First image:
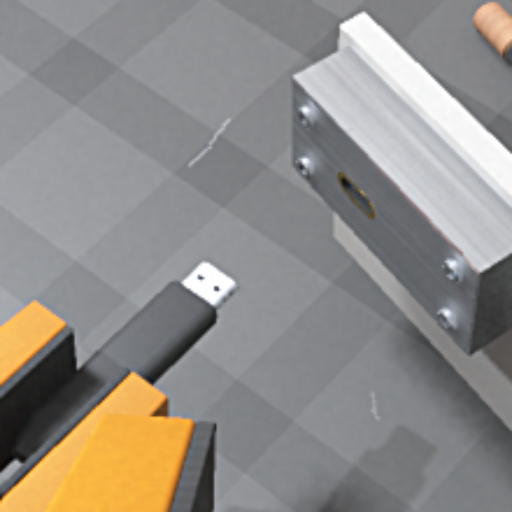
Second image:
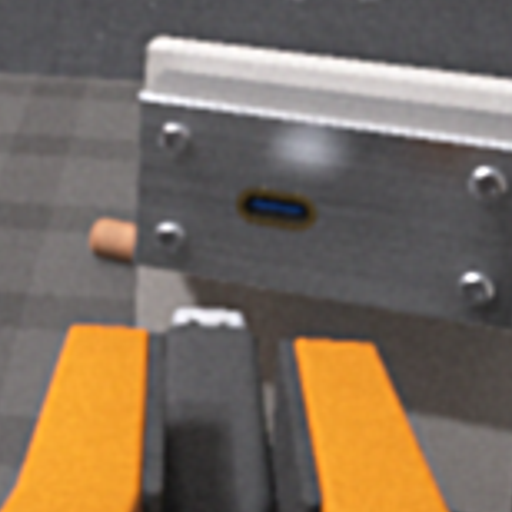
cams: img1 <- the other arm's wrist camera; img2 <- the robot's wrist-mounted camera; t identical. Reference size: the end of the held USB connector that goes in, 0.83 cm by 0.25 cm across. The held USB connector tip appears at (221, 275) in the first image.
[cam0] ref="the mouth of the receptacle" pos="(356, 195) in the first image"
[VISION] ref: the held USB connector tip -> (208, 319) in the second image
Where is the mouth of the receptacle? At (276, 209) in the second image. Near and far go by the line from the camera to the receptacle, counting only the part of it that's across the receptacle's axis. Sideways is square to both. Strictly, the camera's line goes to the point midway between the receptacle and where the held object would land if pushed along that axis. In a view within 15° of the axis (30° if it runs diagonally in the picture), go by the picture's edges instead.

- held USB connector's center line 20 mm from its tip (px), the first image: (144, 349)
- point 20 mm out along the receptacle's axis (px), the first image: (265, 249)
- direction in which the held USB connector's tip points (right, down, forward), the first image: [0.62, -0.56, 0.55]
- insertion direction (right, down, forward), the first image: [0.81, -0.44, 0.39]
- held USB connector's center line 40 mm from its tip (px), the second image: (217, 502)
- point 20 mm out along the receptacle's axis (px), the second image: (242, 268)
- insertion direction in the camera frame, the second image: [0.33, -0.25, 0.91]
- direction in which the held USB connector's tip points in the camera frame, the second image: [0.07, -0.23, 0.97]
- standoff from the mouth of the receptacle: 2.81 cm
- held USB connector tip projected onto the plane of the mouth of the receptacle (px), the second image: (259, 230)
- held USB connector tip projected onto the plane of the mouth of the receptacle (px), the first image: (348, 199)
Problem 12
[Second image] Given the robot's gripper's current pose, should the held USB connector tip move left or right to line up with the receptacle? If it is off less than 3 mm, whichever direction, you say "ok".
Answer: ok
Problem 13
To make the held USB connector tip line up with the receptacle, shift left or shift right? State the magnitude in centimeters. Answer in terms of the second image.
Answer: right, 0.06 cm
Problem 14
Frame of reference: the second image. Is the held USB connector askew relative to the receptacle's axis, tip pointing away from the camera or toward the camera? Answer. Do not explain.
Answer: away
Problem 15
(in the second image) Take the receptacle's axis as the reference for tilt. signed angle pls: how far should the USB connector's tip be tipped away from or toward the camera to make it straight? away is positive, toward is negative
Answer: -9°
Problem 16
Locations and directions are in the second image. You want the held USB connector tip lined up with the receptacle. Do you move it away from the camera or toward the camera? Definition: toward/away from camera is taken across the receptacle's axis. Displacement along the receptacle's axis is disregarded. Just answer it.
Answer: toward
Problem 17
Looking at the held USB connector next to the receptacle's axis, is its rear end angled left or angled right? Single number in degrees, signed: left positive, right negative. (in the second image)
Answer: -13
